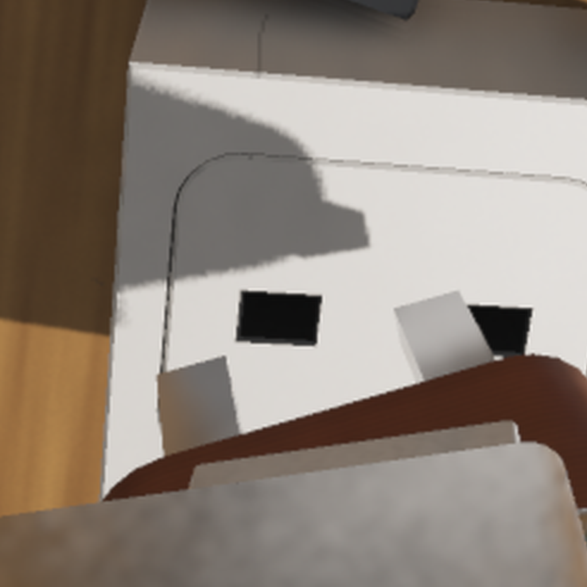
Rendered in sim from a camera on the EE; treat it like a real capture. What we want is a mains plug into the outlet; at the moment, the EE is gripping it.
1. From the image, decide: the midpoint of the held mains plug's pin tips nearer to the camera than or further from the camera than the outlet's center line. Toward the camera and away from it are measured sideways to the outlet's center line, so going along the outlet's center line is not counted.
Nearer
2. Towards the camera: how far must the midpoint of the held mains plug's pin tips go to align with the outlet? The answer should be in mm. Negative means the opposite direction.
-7
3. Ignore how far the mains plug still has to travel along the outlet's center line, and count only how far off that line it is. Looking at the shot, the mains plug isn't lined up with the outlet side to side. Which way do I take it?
Right
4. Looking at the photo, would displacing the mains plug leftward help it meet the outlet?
No
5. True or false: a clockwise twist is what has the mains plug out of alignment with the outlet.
False
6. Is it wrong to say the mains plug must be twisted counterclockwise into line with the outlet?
Yes
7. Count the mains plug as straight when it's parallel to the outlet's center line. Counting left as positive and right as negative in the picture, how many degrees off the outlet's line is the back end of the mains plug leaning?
-8°
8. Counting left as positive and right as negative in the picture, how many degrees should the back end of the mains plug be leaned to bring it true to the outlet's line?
8°
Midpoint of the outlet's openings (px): [385, 325]
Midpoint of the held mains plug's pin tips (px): [313, 346]
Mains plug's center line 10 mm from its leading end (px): [333, 413]
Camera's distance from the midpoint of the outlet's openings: 13.4 cm
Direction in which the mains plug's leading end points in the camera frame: [-0.22, -0.30, 0.93]
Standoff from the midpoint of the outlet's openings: 12 mm
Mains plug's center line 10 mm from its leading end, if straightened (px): [317, 413]
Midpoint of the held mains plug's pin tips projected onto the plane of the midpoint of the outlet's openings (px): [309, 277]
